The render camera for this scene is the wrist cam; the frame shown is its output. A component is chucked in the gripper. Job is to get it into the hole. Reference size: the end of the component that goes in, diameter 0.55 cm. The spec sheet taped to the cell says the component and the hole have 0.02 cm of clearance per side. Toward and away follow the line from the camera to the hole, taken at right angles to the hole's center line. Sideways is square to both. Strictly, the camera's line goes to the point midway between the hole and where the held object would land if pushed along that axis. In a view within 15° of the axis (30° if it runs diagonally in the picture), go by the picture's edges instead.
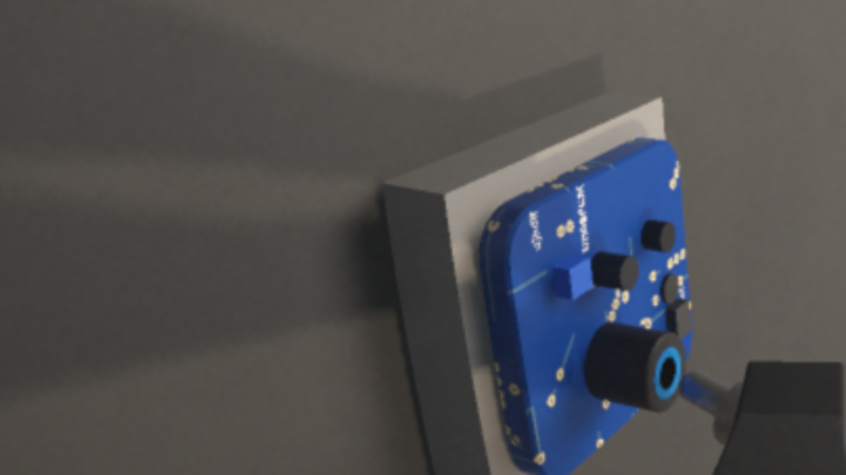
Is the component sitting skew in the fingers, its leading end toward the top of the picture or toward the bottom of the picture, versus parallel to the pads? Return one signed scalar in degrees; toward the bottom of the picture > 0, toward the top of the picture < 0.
-11

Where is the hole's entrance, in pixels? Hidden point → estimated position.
(667, 373)

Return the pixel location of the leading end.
(687, 382)

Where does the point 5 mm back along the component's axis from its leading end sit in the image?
(710, 394)

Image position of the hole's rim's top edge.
(670, 356)

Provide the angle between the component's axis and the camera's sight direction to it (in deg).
58°

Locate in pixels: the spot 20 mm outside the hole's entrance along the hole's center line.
(779, 393)

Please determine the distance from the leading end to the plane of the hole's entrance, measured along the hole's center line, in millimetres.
3.4 mm

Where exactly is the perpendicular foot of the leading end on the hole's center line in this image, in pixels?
(686, 376)

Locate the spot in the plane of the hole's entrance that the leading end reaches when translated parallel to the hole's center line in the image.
(669, 378)
